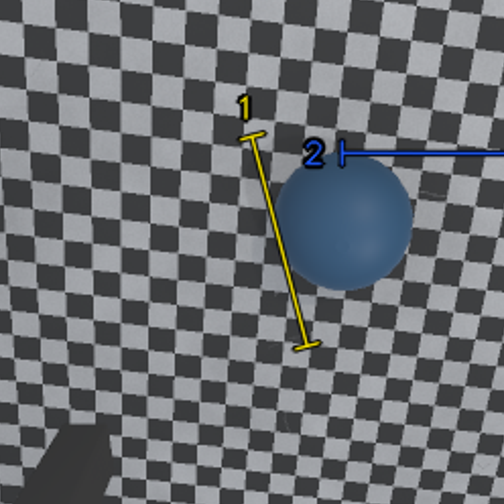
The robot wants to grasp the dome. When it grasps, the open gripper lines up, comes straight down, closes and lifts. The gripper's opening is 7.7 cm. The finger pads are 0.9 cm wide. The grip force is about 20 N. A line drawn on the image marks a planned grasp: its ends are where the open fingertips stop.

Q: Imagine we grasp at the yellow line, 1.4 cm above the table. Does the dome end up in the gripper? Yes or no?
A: No
